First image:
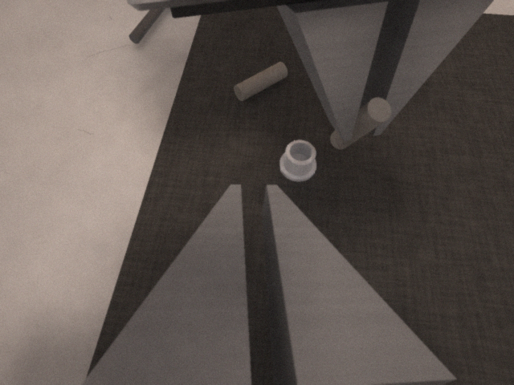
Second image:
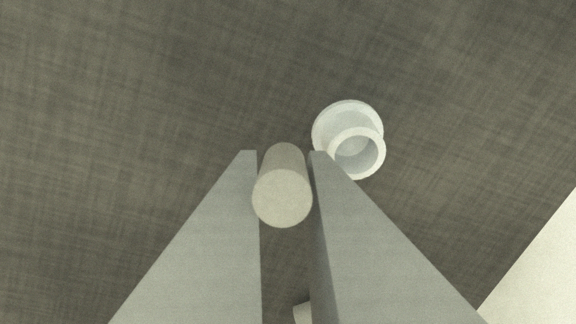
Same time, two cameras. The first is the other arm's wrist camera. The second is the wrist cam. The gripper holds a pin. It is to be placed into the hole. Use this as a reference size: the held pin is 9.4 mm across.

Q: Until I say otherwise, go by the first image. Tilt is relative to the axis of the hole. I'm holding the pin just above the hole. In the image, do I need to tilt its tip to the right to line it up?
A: Yes

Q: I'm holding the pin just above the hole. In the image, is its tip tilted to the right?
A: No

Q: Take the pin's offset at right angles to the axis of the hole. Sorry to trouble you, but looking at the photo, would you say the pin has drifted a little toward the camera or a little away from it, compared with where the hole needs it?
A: away

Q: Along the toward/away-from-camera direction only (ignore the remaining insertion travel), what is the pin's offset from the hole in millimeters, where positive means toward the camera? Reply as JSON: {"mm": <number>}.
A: {"mm": -8.9}

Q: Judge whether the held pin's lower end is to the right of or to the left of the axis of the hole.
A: right

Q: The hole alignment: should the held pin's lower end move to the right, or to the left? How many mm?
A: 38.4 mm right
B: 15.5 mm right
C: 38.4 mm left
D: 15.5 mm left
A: D

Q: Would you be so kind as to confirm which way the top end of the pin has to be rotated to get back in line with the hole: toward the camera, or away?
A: Away
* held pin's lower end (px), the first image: (339, 139)
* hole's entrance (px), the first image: (300, 151)
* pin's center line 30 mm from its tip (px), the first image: (375, 112)
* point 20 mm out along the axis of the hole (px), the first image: (307, 123)
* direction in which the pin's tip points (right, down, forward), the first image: [-0.18, 0.17, 0.97]
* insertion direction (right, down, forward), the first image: [-0.01, 0.47, 0.88]
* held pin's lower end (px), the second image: (284, 163)
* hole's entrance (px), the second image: (356, 155)
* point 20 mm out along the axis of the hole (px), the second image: (377, 203)
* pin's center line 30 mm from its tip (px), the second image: (282, 195)
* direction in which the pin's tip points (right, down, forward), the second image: [0.00, -0.17, 0.99]
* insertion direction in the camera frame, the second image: [-0.09, -0.49, 0.86]
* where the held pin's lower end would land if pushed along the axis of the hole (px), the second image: (282, 152)
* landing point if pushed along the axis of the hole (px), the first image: (337, 146)
